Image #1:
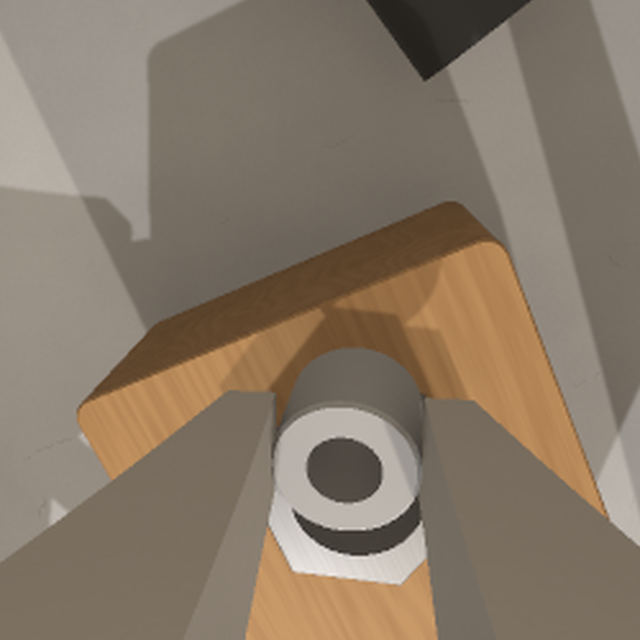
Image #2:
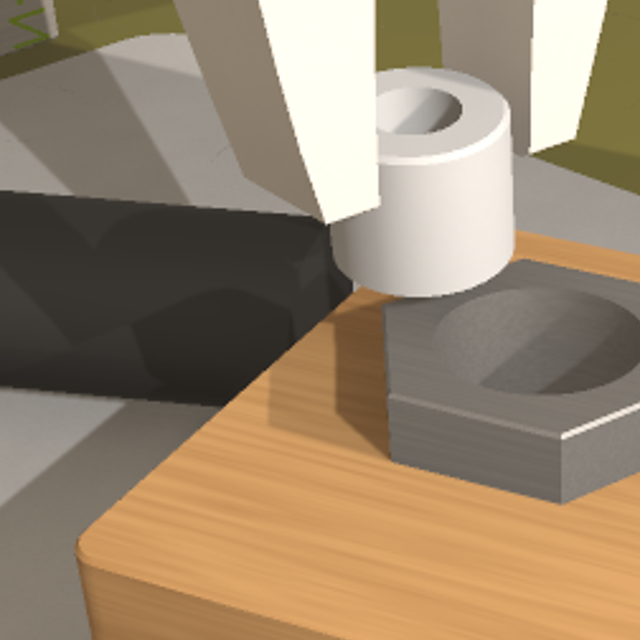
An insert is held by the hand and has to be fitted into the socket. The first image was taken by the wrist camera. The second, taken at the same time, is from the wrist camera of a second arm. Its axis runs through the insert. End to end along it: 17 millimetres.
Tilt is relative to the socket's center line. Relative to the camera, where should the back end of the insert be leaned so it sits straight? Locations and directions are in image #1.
Toward the camera
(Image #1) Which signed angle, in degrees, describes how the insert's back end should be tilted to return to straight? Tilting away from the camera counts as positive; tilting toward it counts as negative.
-4°
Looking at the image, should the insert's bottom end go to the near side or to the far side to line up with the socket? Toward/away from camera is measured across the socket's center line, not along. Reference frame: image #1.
Far side
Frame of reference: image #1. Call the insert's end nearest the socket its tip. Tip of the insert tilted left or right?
Right
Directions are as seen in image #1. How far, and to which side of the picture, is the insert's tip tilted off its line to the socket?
5° to the right
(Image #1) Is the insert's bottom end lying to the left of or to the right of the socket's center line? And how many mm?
Left, 0.4 mm
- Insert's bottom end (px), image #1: (356, 406)
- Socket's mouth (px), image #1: (358, 497)
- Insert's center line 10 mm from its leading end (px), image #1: (349, 441)
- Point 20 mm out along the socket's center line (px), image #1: (357, 577)
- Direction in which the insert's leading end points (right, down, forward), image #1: [0.14, -0.34, 0.93]
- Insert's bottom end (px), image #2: (424, 244)
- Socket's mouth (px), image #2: (541, 338)
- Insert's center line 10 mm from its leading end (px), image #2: (418, 168)
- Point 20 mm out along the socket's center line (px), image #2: (540, 169)
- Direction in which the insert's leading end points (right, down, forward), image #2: [-0.02, 0.75, 0.66]
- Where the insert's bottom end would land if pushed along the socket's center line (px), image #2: (425, 278)
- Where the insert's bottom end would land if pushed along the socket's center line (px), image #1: (356, 395)
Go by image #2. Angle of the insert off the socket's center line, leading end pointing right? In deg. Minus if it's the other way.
1
